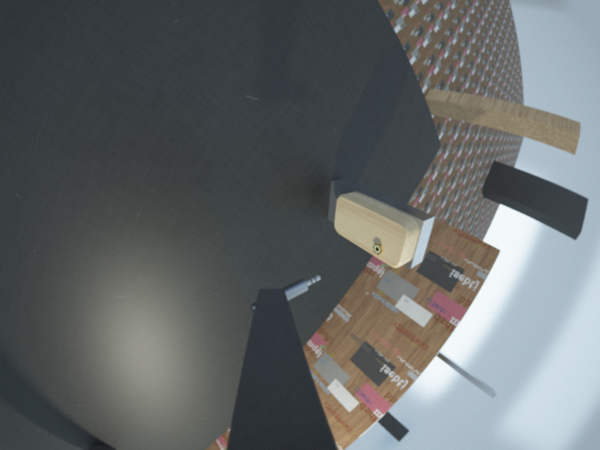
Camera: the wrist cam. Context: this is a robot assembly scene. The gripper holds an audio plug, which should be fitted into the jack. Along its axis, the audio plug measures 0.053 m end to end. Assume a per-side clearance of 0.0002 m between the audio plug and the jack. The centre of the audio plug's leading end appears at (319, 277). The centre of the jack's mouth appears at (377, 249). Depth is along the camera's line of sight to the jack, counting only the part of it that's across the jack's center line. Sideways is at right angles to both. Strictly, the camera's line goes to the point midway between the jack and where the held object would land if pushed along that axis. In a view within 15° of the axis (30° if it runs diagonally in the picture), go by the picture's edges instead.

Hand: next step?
Swing the audio plug's tail end 4.3 degrees up in the image and 3.8 degrees farther from the camera, pivoting on its leading end. Move the audio plug 2 mm up in the image and 2 mm closer to the camera. Then push it straight in.

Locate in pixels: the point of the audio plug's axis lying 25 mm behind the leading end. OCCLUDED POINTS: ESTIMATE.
(290, 291)

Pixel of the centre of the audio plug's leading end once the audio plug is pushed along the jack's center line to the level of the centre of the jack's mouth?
(376, 252)
